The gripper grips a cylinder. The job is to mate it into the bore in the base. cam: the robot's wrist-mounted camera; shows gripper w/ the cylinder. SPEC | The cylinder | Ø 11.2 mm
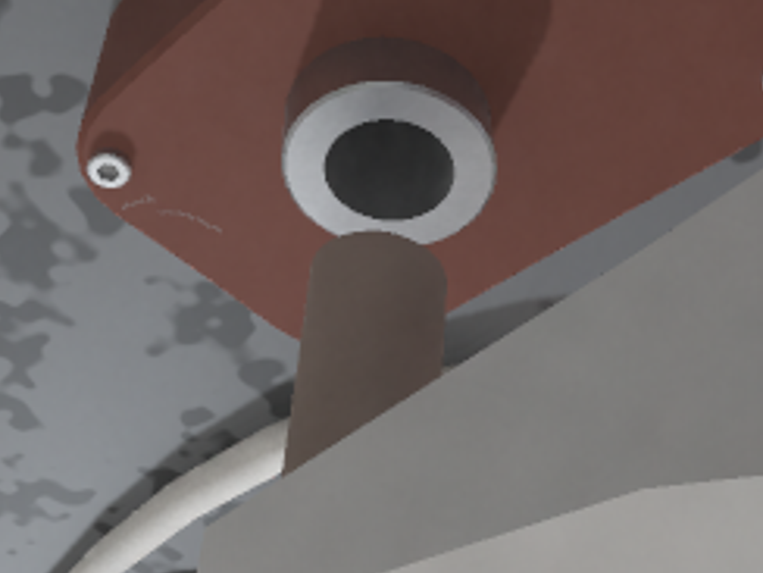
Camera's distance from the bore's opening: 10.8 cm
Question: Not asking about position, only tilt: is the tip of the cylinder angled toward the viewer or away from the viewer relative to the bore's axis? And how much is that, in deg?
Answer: Toward, 6 degrees
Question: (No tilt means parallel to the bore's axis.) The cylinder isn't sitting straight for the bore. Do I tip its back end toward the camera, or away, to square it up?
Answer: Toward
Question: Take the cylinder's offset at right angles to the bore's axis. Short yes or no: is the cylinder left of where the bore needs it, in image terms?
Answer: Yes
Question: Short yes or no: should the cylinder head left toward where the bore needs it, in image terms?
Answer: No
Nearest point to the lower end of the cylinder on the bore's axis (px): (390,255)
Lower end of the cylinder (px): (379,266)
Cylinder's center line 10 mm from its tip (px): (370,362)
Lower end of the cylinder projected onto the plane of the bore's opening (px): (378,183)
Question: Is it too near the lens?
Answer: No
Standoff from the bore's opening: 11.2 mm
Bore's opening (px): (389,171)
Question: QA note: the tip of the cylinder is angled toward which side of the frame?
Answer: Right
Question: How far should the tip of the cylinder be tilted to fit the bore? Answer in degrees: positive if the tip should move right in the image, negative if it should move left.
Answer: -4°
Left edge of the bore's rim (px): (323,170)
